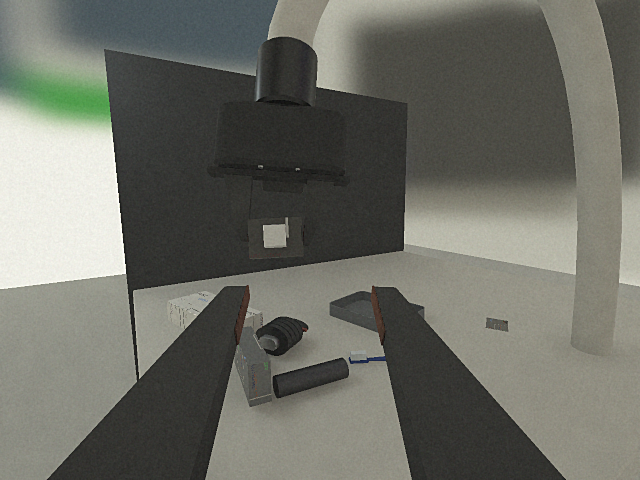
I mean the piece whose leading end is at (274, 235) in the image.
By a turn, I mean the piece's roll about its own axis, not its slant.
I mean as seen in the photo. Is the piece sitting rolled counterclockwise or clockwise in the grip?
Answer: Counterclockwise
